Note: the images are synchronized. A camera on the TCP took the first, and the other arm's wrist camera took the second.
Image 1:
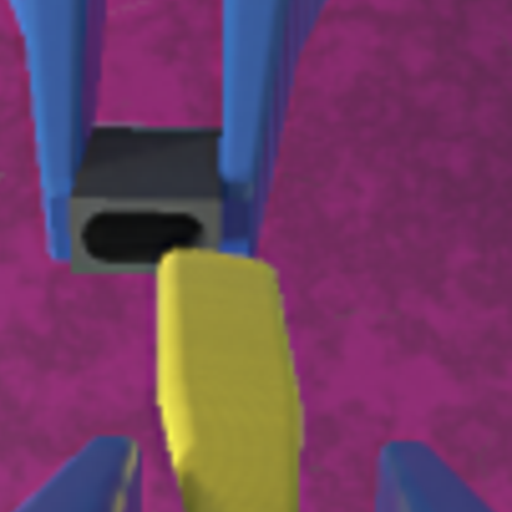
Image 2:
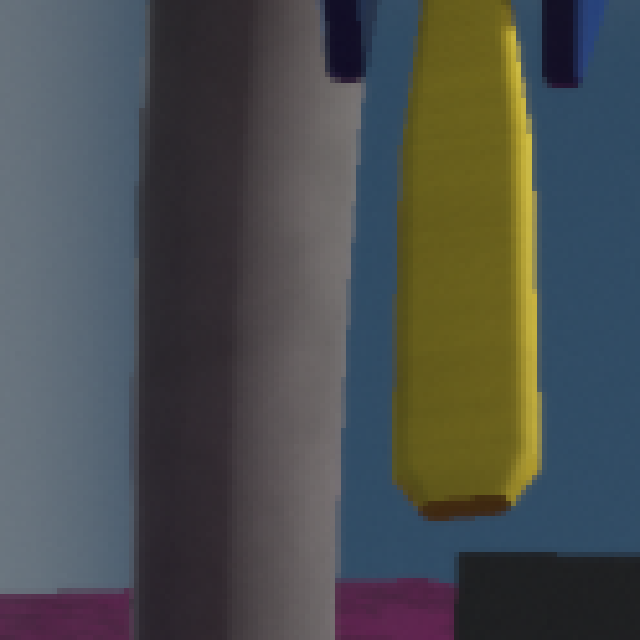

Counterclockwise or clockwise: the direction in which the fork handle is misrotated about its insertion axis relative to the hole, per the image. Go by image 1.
clockwise

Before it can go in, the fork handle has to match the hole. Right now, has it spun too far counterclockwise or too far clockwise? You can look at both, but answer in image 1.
clockwise

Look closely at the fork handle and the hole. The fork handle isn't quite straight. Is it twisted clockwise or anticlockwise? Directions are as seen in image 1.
clockwise

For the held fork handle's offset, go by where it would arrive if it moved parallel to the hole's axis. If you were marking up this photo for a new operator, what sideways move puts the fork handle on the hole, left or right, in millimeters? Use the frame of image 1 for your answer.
Left, 8.3 mm

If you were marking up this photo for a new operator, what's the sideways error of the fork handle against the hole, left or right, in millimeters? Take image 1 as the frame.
Right, 8.3 mm

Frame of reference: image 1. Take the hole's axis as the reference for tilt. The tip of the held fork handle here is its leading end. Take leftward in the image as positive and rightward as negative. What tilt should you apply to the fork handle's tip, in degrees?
-2°

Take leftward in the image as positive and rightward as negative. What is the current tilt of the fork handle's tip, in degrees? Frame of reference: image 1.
2°
